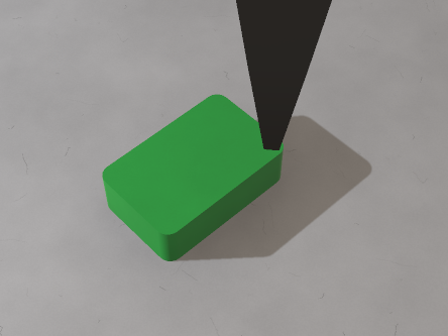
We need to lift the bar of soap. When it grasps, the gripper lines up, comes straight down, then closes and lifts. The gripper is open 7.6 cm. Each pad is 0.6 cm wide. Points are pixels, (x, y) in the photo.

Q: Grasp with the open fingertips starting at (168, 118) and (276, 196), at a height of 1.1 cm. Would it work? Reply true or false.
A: true
